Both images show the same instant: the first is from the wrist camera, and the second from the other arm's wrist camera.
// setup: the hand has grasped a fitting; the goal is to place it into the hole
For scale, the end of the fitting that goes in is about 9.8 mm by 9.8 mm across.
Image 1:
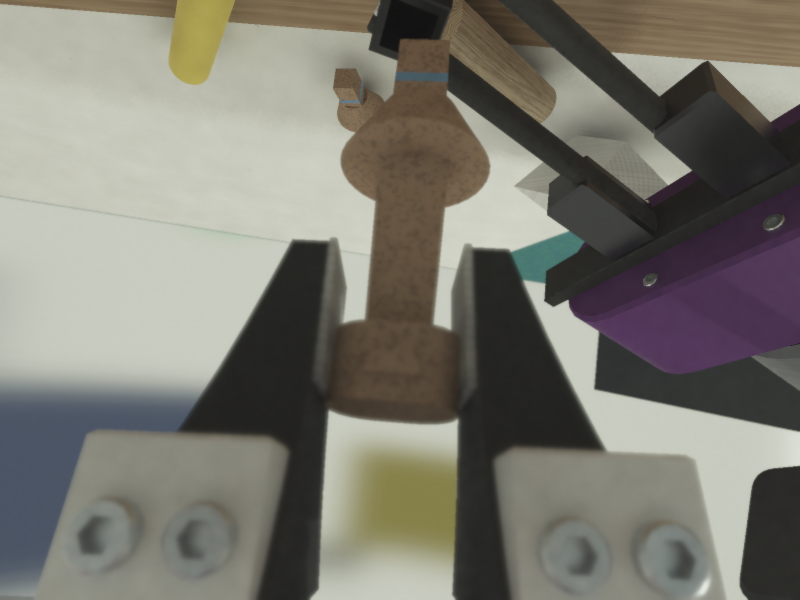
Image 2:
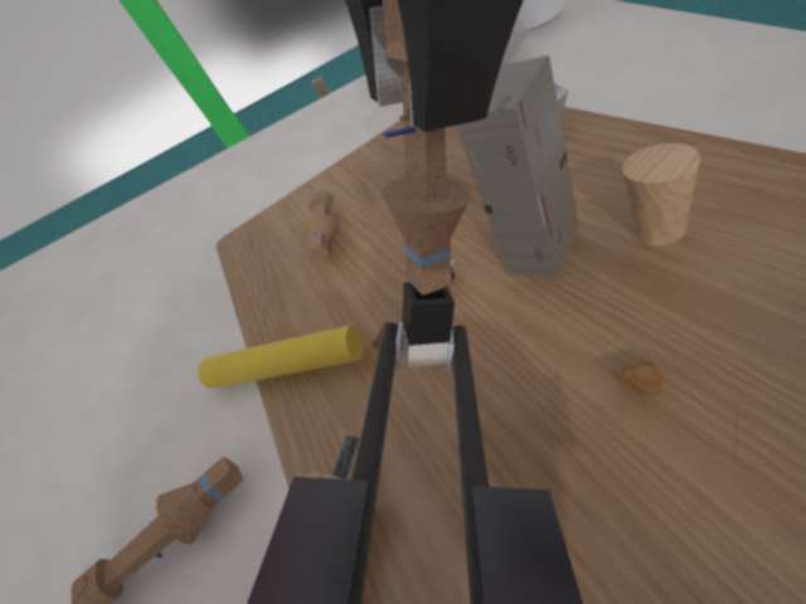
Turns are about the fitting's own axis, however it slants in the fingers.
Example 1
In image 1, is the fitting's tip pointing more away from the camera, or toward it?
Away

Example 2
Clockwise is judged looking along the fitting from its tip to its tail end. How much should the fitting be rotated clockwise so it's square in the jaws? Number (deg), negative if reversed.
-3

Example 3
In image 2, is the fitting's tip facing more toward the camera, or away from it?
Away

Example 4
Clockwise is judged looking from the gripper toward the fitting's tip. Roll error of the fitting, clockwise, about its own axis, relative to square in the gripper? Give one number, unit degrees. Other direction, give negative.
-3
